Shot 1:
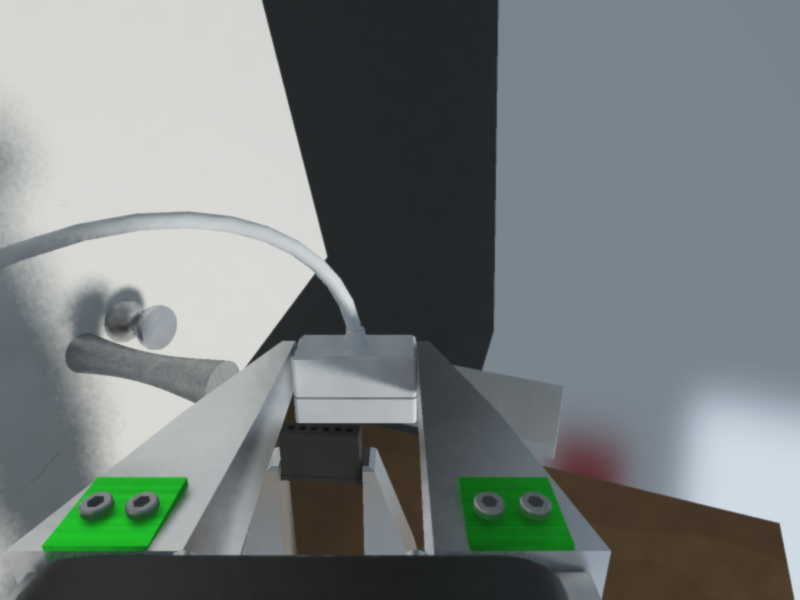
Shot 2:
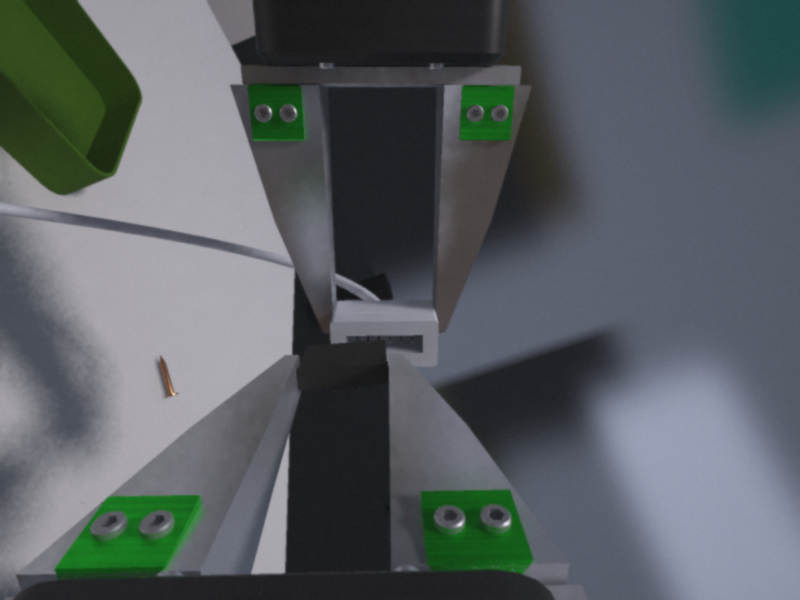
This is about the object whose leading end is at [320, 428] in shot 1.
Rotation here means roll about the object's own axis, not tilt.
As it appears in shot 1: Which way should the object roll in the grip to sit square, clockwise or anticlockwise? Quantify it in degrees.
anticlockwise, 4°

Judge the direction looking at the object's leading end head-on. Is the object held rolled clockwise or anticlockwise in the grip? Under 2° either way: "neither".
clockwise

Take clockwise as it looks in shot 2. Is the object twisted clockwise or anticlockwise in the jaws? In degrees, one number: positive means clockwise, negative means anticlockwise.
-4
